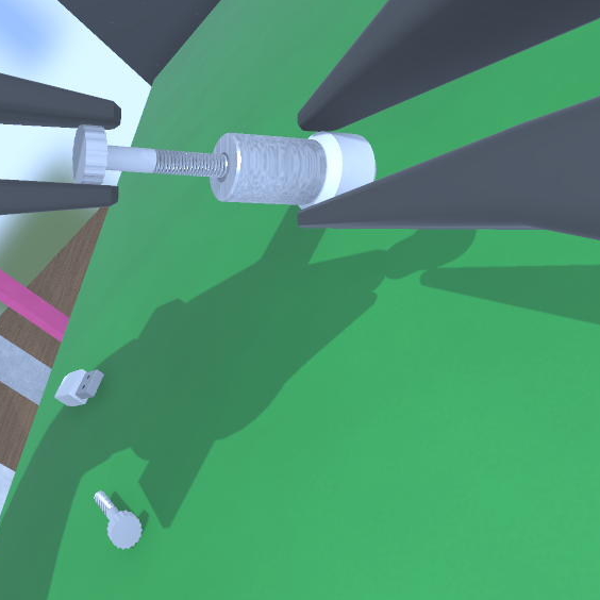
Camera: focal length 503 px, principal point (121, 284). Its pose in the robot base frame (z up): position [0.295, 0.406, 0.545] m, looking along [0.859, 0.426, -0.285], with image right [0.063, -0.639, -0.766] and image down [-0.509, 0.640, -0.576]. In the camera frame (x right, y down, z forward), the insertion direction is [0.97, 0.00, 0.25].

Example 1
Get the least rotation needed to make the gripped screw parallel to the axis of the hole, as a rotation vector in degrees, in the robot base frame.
[-2, 3, -2]
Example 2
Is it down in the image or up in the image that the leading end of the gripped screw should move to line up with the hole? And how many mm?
down, 0.2 mm
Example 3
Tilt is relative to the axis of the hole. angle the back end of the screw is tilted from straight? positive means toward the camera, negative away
+4°
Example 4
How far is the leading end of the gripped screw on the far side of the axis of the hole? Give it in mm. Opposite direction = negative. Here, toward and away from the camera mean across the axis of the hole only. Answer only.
-0.4
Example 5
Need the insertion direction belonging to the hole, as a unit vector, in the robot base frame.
[0.27, -0.51, -0.81]
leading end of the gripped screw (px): (222, 166)
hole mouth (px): (222, 167)
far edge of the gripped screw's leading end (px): (216, 165)
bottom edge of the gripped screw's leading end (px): (221, 178)
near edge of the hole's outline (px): (229, 167)
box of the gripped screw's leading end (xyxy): [216, 154, 228, 178]
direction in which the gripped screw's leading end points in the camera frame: [0.95, -0.01, 0.31]
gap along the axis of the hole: 0.3 mm
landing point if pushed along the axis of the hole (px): (223, 166)
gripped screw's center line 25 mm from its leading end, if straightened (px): (78, 157)
